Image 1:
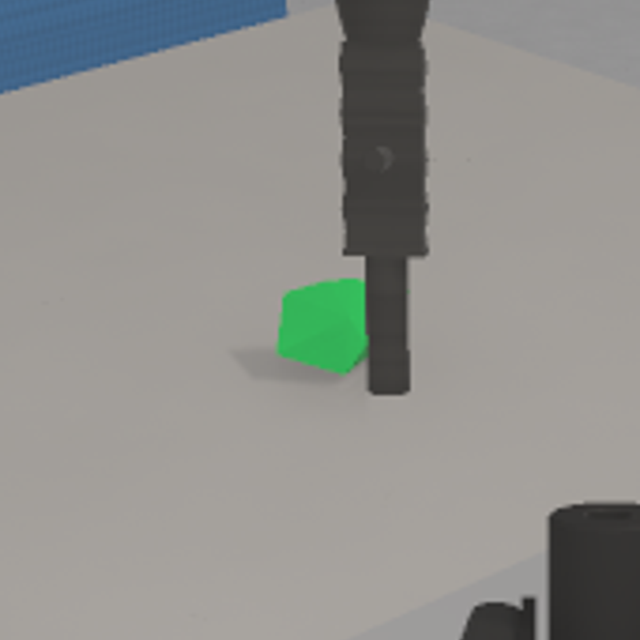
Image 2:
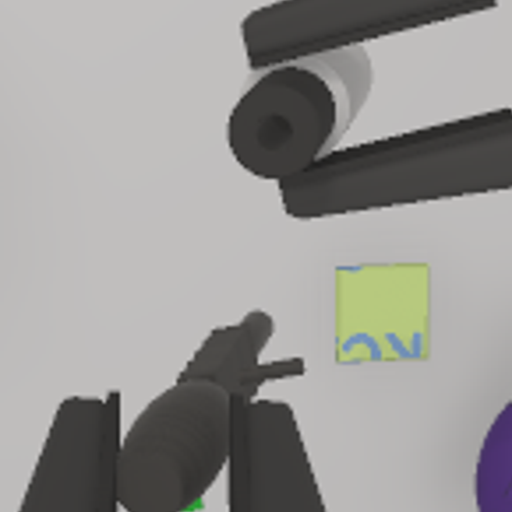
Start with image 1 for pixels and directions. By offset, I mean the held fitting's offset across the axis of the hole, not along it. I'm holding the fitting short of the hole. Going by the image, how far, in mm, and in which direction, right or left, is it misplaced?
20.7 mm, left
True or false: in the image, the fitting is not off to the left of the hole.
False
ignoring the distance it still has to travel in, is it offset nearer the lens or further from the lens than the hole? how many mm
further from the lens, 6.4 mm
